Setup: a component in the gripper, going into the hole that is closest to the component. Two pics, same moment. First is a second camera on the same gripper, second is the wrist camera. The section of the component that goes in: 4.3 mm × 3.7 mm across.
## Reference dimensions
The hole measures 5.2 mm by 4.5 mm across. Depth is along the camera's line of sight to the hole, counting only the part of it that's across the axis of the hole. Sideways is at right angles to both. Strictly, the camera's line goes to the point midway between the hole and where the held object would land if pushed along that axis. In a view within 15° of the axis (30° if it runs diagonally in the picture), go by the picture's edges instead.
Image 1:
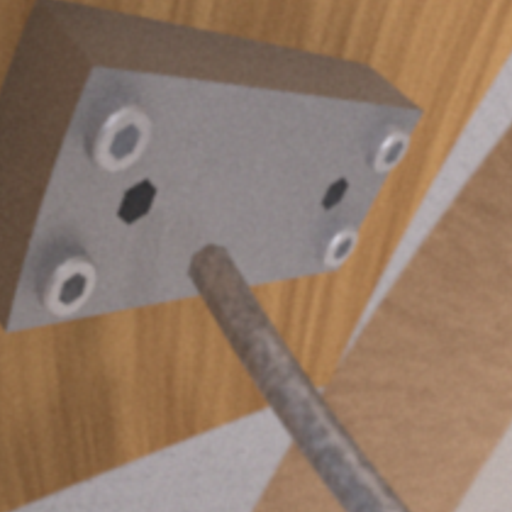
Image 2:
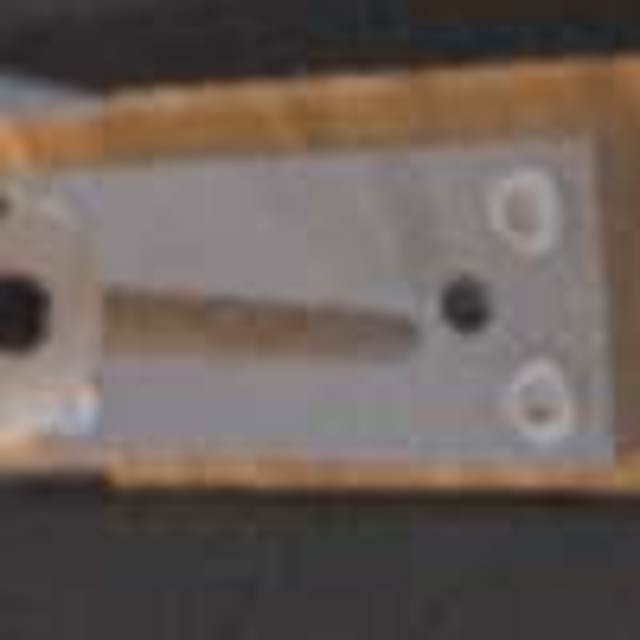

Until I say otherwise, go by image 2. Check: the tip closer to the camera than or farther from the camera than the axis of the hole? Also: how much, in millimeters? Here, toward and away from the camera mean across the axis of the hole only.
Farther, 1 mm
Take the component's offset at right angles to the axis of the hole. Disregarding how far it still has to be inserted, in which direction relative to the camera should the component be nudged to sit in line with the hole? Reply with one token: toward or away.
toward
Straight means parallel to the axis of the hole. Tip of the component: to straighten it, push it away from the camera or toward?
Toward
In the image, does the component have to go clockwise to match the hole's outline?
Yes.
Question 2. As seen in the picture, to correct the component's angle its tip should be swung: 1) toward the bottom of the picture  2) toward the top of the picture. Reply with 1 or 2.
2
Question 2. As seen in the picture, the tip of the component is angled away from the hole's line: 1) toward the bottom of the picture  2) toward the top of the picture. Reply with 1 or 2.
1
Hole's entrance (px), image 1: (137, 201)
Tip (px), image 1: (205, 258)
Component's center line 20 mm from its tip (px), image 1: (319, 434)
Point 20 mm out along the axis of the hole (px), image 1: (263, 336)
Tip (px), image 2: (400, 338)
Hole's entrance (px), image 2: (465, 305)
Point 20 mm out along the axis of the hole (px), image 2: (340, 340)
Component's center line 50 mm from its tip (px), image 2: (80, 320)
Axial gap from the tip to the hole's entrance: 10 mm
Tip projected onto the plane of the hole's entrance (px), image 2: (462, 320)
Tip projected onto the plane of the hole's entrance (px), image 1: (144, 191)
